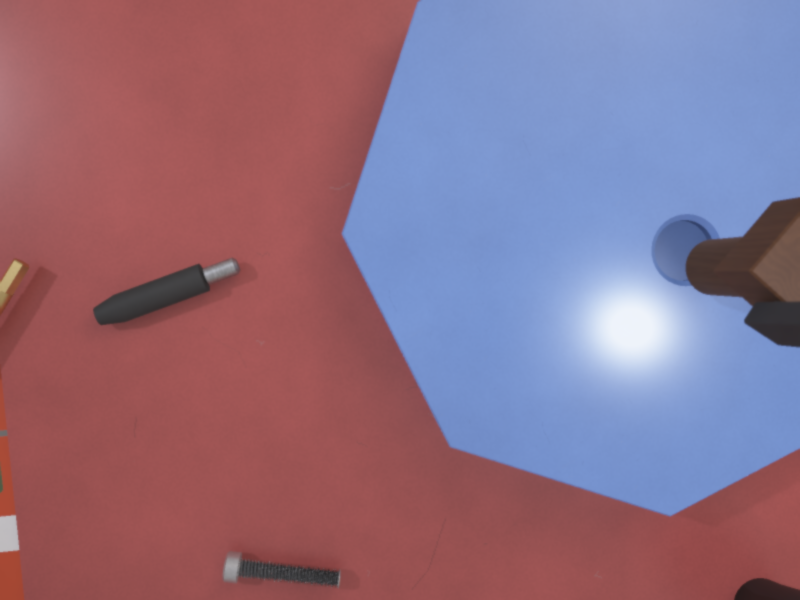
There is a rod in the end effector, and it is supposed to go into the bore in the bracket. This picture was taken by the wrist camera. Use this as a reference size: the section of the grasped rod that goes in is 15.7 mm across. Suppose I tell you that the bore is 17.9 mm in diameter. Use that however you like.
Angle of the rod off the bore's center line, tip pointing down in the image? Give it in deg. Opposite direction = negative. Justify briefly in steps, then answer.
Tip at [712, 267]
30 mm back along its center line: [771, 266]
If it were straight, that would be at [771, 266]
The difference has a component of 0.0 px down in the image
At about 4.17 px/mm, that's 0.0 / 4.17 = 0.0 mm
Its rear end leans asin(0.0 / 30) = 0° that way
So: 0

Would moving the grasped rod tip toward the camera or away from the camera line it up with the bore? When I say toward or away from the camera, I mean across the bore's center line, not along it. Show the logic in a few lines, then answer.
Tip at [712, 267], bore at [686, 250]
Gap along the axis ≈ 10.0 mm
Pushed straight in, it lands at [696, 267]
Its miss has a component of 9.8 px away from the camera
Scale that way ≈ 3.35 px/mm
Offset = 9.8 / 3.35 = 2.9 mm
So: toward
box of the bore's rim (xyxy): [656, 219, 716, 280]
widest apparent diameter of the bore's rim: 61 px
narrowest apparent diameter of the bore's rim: 59 px
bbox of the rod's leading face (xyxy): [685, 239, 740, 295]
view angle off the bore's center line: 24 deg
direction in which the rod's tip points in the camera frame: [-0.06, -0.04, 1.00]
